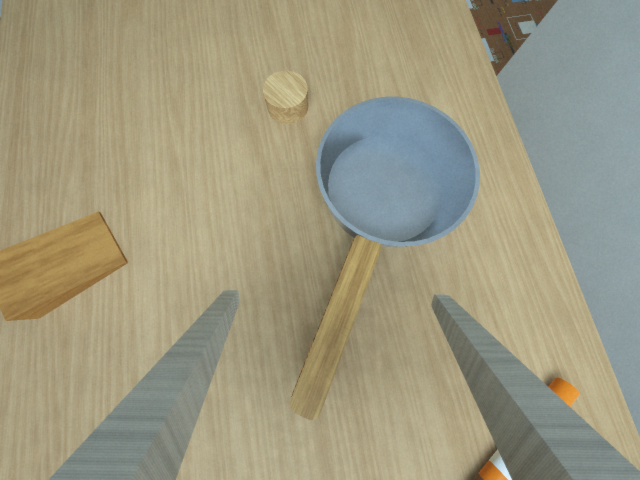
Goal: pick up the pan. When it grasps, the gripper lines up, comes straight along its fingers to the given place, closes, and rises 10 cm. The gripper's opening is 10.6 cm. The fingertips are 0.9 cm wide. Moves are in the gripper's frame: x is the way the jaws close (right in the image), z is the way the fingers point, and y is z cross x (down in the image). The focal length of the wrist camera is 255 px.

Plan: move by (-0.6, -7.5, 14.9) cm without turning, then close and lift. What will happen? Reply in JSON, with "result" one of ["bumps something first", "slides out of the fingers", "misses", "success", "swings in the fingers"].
{"result": "swings in the fingers"}

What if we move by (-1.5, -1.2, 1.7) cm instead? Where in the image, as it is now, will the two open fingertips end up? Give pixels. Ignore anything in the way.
(218, 259) and (400, 263)

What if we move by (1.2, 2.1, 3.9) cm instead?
(275, 282) and (422, 286)
